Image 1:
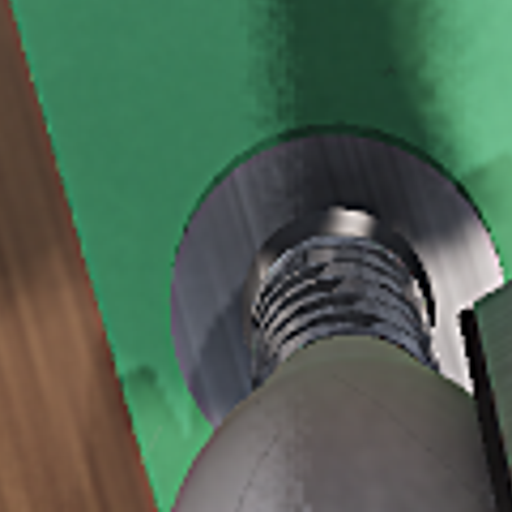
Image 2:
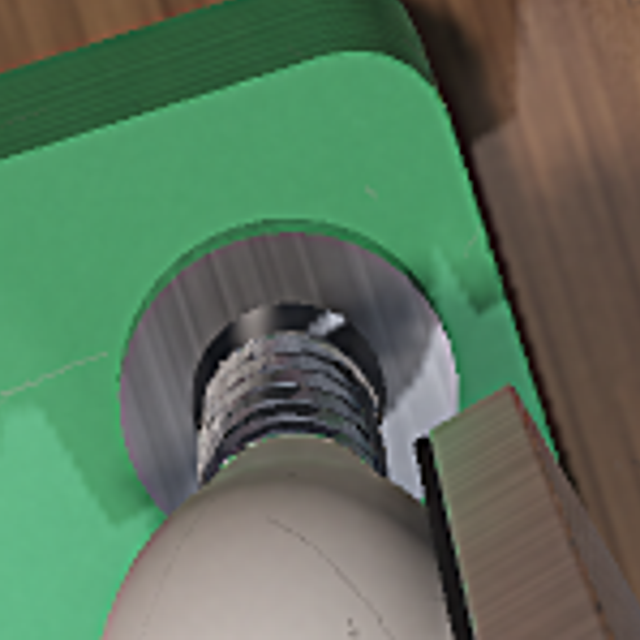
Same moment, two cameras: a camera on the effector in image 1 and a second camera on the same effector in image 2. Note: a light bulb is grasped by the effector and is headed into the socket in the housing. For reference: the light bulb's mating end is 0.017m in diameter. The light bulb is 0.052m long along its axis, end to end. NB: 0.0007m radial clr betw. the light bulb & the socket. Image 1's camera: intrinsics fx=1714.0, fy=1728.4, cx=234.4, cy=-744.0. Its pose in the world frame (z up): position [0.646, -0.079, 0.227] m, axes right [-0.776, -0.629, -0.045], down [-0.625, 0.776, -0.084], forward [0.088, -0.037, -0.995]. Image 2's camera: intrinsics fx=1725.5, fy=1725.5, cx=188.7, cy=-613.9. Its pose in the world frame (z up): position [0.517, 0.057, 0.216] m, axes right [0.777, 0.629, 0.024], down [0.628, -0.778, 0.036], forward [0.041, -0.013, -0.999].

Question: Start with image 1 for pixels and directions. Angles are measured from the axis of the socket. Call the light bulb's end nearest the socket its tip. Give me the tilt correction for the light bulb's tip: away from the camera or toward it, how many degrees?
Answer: Away from the camera, 3°
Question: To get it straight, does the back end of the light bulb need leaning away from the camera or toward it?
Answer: Toward the camera
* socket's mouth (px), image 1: (337,311)
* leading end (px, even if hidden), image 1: (339,320)
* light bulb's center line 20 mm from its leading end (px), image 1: (353,462)
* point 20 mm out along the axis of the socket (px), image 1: (341,438)
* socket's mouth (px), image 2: (288,398)
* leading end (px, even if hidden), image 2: (289,417)
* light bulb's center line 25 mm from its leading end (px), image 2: (301,604)
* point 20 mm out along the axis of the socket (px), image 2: (308,548)
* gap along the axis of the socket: 2 mm
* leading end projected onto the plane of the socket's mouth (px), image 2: (287,402)
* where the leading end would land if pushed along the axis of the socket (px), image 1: (338,307)
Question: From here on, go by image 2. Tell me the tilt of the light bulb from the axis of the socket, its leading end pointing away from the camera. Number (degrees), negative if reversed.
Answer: 3
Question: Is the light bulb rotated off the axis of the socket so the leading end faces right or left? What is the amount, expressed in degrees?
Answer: right, 2°
